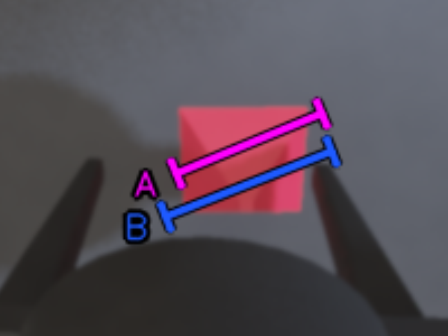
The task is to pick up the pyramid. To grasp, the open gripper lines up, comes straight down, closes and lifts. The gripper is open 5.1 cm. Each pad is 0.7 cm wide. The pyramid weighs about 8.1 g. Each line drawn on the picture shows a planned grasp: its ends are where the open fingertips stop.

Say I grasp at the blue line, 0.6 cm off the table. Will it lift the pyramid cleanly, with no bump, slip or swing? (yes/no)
no
